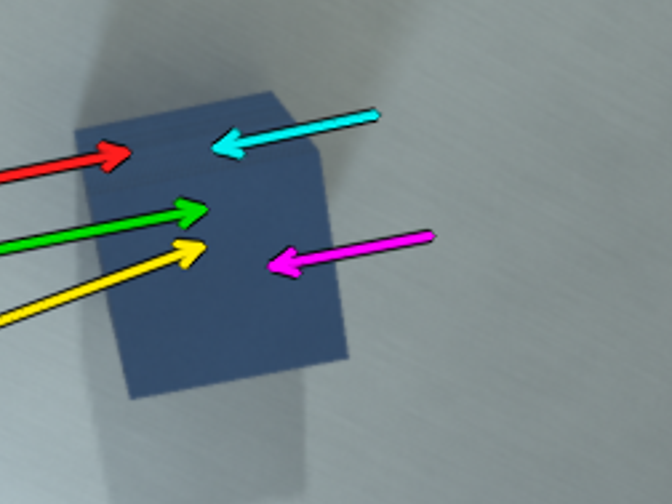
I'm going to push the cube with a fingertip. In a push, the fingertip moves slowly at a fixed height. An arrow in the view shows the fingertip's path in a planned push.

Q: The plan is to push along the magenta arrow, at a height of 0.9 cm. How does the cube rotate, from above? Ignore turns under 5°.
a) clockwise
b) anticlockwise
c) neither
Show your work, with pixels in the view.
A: The push goes from (429, 236) to (273, 266).
In the view, it goes mostly left.
The center of mass is at (203, 238). Projected to the push's height, it's at (194, 218).
The push's line passes below the center of mass.
Pushing left, below the center of mass, turns it clockwise.
Answer: a
